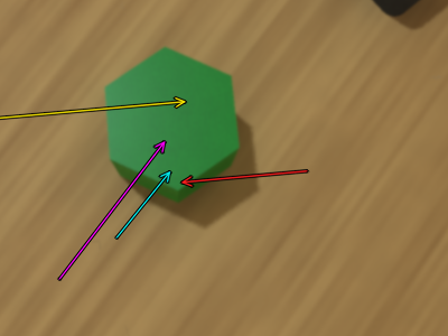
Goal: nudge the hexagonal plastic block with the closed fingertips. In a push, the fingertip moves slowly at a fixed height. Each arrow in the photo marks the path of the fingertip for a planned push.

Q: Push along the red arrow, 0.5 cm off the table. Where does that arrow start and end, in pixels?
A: From (306, 171) to (182, 182)

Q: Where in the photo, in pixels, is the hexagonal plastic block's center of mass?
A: (172, 129)

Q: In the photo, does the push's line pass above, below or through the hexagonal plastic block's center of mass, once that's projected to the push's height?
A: Below it

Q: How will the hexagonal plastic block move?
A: It slides, and turns clockwise by about 25° (seen from above).
